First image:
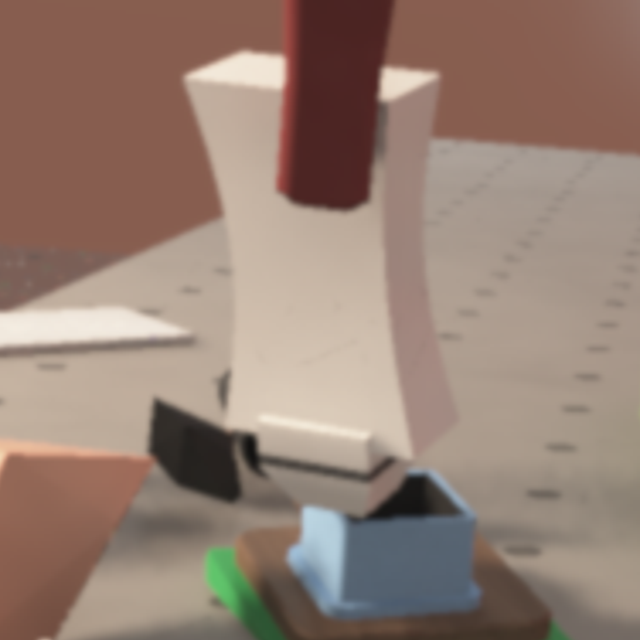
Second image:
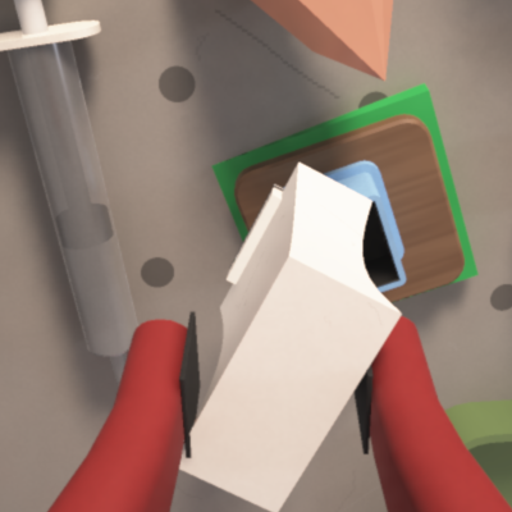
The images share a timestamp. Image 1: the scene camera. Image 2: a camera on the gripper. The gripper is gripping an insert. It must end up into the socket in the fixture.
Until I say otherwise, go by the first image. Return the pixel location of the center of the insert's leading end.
(349, 496)
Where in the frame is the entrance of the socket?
(390, 496)
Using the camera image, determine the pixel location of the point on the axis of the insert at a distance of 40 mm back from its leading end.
(328, 254)
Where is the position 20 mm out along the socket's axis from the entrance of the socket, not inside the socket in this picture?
(399, 380)
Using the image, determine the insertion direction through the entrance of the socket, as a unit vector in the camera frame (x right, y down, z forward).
[-0.14, 0.92, 0.38]
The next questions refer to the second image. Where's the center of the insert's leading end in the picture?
(295, 236)
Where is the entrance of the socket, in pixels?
(343, 256)
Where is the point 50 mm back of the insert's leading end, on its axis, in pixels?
(287, 337)
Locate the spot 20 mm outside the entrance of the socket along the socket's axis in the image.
(355, 302)
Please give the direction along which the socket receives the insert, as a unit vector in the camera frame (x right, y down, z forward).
[-0.06, -0.44, 0.90]
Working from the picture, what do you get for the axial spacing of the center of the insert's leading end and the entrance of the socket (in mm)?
3.5 mm
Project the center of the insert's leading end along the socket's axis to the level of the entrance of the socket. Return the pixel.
(294, 229)
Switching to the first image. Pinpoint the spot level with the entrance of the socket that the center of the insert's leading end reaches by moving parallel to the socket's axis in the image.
(347, 516)
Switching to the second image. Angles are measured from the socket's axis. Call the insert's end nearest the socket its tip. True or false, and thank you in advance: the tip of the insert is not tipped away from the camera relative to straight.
False
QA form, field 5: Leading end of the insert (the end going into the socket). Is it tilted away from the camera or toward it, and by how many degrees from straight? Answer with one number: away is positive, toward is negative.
9°
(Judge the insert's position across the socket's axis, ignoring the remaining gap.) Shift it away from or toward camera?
Away
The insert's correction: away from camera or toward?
Away from the camera.
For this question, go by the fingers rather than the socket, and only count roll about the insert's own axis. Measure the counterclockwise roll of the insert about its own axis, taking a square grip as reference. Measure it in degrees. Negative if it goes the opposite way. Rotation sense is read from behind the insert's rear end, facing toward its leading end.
-28
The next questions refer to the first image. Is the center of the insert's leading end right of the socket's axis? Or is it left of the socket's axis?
left
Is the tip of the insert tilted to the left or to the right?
The tip is tilted to the right.
